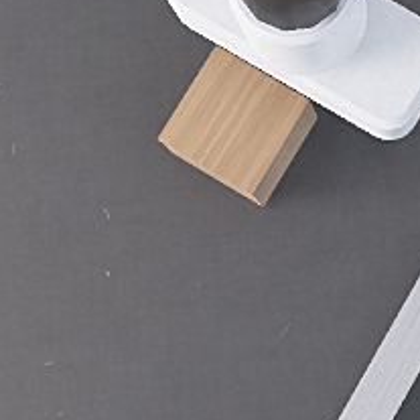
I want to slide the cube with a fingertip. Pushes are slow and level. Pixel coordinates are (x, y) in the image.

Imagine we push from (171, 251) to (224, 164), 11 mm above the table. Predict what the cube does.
It slides along with almost no turn.

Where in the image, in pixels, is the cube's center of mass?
(240, 127)

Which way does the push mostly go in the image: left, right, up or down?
up
